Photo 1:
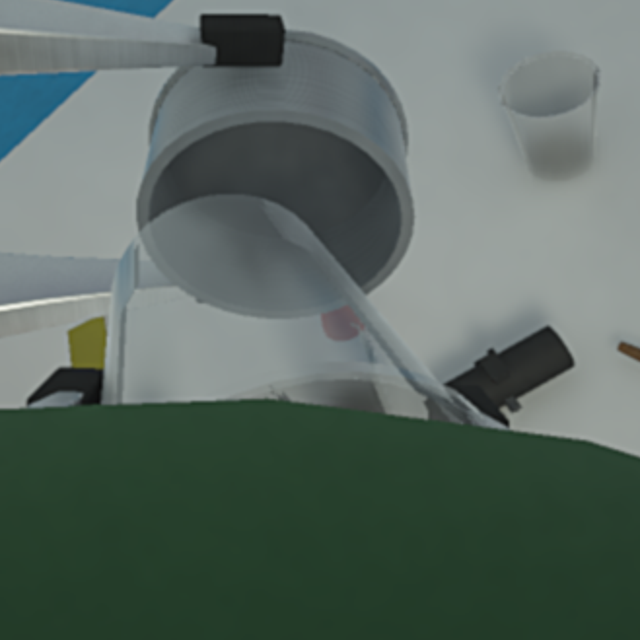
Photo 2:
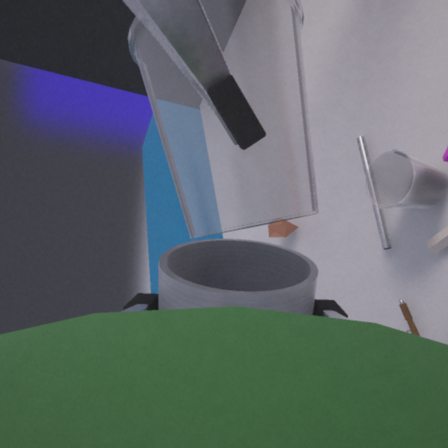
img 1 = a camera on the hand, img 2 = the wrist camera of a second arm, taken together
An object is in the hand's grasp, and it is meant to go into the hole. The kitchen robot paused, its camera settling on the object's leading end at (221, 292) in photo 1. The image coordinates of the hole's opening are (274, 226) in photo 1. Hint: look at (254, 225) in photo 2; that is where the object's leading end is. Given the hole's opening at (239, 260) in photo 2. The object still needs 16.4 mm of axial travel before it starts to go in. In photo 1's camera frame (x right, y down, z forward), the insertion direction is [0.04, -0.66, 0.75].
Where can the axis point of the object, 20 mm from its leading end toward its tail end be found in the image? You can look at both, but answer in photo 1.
(240, 351)
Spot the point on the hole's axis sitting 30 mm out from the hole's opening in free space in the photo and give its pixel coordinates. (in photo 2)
(244, 181)
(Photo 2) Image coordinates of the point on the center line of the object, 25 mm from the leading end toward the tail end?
(239, 153)
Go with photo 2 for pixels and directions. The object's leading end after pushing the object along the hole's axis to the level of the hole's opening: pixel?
(250, 271)
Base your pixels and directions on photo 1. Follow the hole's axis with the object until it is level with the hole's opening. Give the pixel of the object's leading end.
(227, 237)
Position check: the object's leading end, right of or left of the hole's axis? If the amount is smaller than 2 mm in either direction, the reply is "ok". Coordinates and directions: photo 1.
Left
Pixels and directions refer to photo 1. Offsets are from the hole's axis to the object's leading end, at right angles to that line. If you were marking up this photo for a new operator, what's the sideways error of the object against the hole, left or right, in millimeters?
Left, 9.8 mm
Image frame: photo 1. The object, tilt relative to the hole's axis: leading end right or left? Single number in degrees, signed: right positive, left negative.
-14
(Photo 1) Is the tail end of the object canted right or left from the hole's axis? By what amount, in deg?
14° right
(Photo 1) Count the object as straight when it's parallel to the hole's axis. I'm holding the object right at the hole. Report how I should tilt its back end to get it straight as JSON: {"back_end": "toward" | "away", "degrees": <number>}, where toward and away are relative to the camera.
{"back_end": "away", "degrees": 16}
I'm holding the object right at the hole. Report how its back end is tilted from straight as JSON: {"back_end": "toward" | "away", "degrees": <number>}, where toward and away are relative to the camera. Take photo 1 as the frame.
{"back_end": "toward", "degrees": 16}
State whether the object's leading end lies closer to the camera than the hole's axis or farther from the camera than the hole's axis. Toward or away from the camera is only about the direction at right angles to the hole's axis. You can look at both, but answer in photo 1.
Farther
